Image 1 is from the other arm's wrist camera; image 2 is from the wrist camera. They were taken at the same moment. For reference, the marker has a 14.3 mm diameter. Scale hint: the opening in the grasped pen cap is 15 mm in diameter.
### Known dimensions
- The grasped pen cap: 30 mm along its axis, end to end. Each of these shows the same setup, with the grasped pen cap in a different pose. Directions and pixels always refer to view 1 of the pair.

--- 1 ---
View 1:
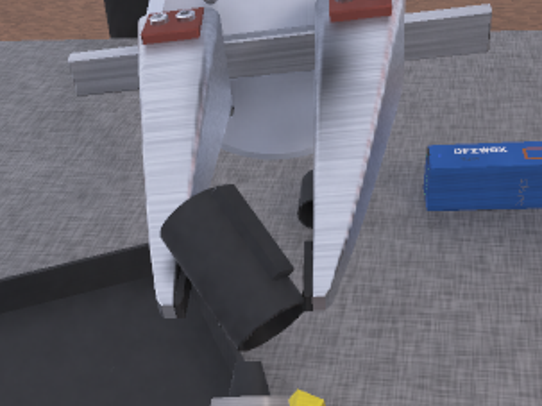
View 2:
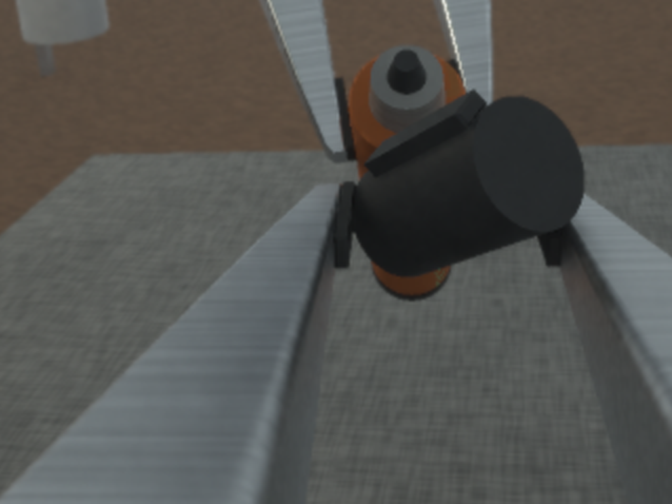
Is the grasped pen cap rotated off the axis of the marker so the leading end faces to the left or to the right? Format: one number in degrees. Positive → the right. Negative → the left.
+32.1
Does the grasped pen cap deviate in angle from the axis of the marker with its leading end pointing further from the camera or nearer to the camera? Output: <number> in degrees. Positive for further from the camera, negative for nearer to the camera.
-8.1
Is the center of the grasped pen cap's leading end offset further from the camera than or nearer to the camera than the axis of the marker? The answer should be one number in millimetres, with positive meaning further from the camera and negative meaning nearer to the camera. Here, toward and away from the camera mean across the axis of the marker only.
+31.4
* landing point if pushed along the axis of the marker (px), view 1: [274, 374]

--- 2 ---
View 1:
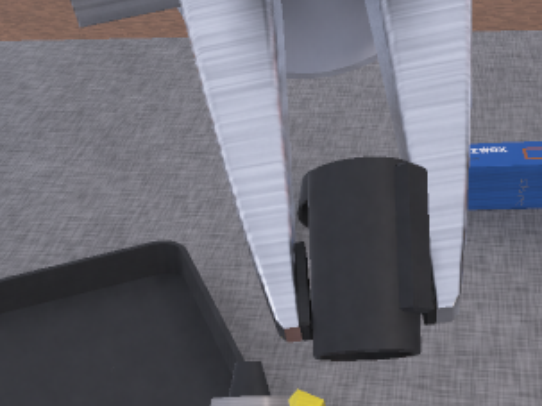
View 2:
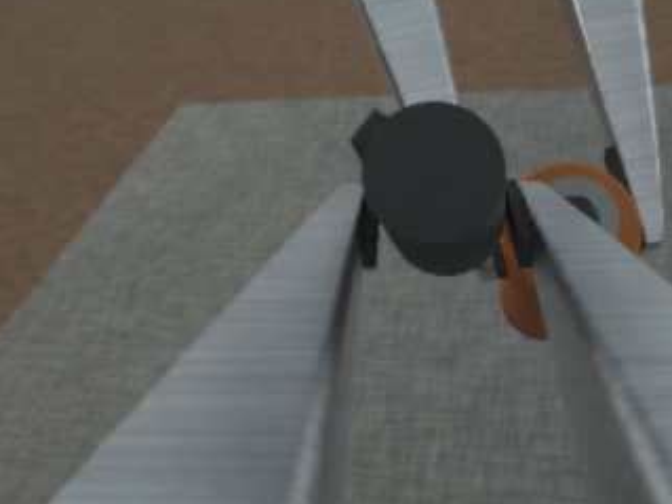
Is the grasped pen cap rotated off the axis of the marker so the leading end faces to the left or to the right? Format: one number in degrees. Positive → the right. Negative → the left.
0.0
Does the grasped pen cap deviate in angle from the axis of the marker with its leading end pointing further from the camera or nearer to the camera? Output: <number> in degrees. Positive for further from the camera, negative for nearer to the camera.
0.0
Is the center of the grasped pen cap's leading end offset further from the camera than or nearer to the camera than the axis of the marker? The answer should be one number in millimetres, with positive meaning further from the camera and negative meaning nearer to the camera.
-0.7
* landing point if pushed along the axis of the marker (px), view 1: [366, 357]

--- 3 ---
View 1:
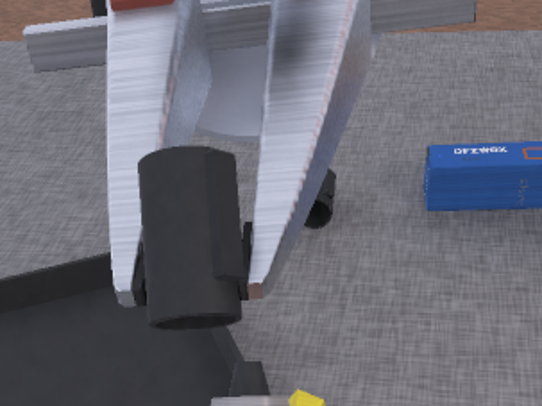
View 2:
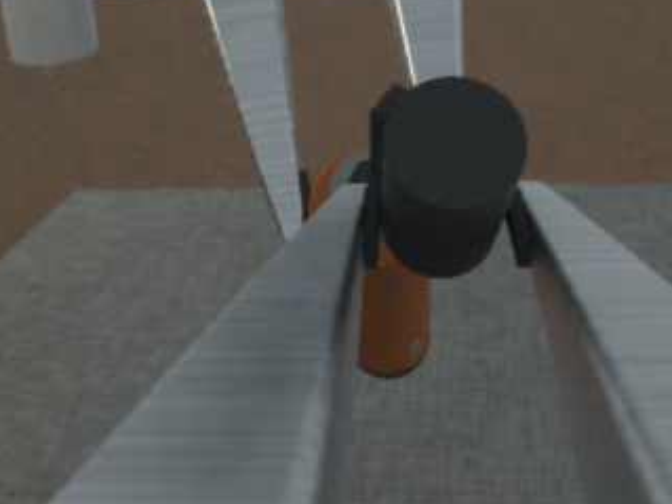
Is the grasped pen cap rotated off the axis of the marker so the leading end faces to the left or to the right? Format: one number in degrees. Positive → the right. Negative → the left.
+2.6
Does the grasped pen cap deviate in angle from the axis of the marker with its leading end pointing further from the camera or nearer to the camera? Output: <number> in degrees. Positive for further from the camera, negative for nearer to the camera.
-1.2
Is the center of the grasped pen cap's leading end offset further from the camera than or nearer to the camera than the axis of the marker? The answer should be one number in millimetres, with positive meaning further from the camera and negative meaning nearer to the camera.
+13.1
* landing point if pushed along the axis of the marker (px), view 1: [196, 369]

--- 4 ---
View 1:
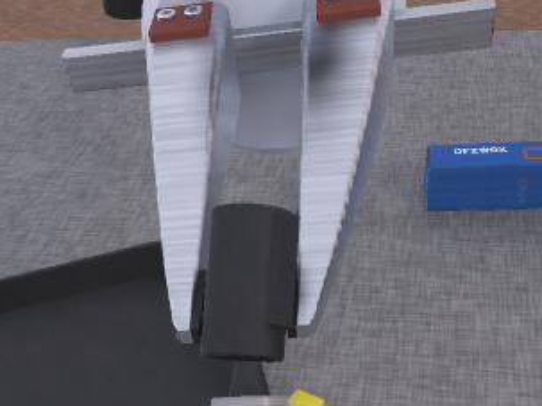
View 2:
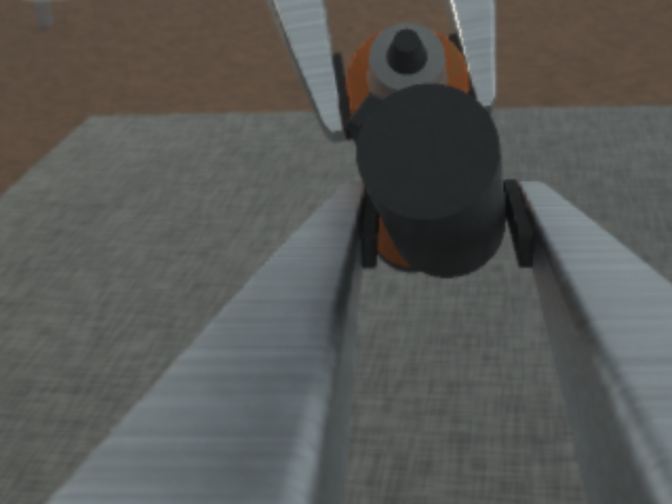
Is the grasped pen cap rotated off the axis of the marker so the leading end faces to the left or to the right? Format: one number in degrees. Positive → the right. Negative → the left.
-6.0
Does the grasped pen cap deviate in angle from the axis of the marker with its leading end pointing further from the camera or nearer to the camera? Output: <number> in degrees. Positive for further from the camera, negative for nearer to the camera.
+0.8
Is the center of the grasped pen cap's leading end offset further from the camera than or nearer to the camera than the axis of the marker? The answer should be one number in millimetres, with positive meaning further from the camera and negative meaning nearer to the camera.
+32.0
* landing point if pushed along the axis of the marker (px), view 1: [242, 375]

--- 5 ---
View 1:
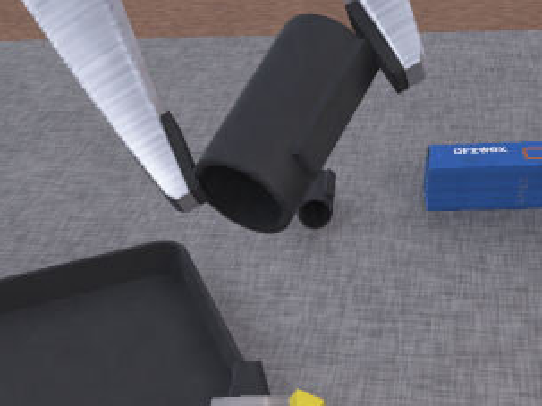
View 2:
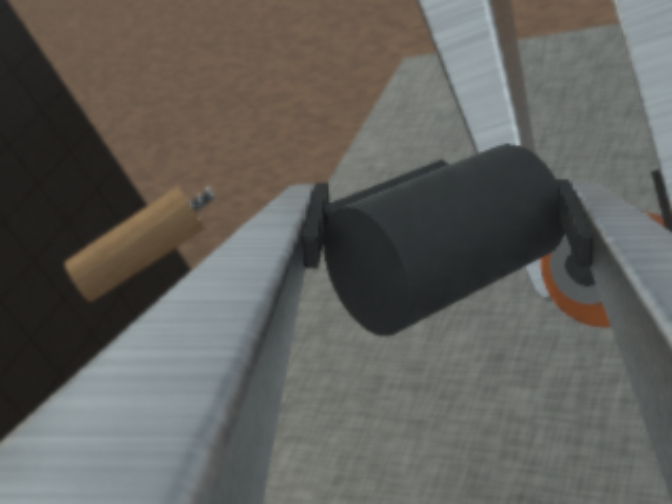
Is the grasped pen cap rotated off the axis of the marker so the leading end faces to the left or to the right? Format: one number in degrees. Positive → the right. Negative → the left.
-29.8
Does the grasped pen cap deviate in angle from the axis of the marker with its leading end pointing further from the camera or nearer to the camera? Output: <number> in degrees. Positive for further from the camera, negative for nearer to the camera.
-15.9
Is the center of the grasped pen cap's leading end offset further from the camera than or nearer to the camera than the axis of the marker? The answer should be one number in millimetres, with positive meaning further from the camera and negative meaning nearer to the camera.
-9.6
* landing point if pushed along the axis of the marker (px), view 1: [244, 357]

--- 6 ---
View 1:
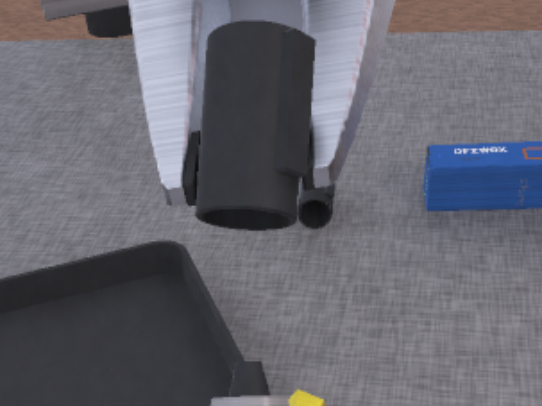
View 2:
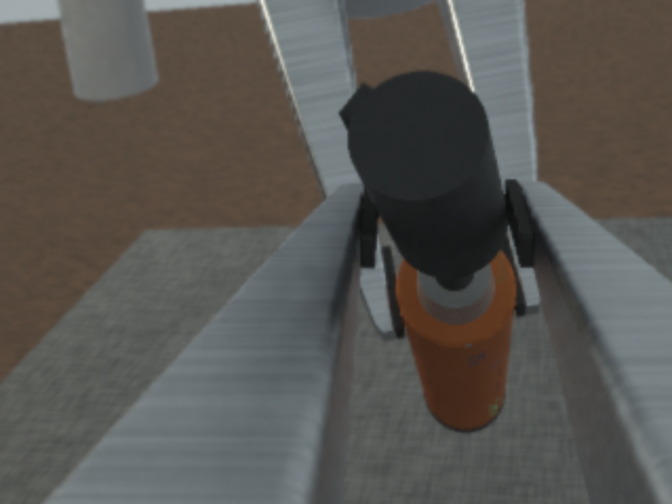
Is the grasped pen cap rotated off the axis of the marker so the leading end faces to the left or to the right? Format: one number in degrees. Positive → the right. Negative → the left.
-5.5
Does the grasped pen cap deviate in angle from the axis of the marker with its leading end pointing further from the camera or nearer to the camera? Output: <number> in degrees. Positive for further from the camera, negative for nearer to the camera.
+1.8
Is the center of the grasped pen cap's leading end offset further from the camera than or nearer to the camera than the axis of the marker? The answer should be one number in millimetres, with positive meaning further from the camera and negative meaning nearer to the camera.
+1.9
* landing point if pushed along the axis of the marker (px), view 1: [250, 363]
